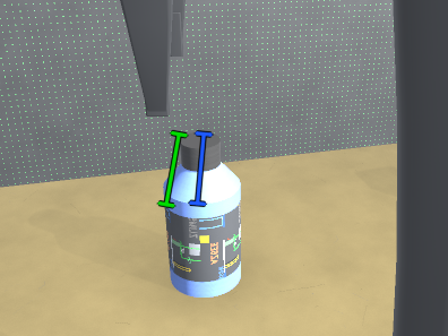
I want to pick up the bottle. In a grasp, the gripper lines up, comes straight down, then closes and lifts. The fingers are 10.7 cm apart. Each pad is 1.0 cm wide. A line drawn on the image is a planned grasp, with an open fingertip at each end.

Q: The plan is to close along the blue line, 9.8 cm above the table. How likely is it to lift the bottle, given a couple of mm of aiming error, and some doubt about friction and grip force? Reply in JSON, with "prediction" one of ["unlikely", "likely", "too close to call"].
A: {"prediction": "likely"}
